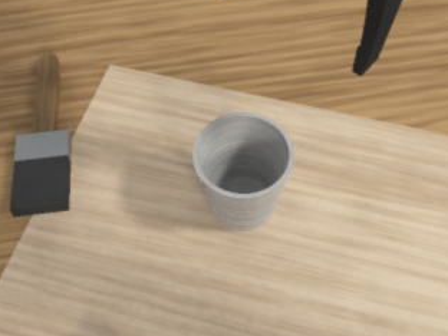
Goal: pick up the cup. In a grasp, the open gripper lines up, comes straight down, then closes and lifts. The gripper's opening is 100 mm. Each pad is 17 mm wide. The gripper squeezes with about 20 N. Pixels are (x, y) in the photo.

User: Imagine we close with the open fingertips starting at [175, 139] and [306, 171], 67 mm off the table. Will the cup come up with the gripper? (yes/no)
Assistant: yes
